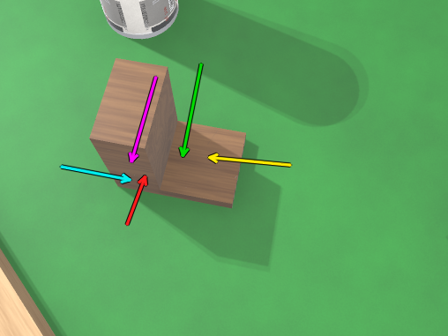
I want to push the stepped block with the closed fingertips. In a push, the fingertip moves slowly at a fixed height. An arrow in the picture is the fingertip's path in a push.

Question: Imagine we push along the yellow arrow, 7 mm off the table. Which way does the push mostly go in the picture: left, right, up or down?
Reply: left

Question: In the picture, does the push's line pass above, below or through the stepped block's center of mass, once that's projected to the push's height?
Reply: Through it

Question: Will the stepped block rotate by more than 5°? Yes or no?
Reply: No
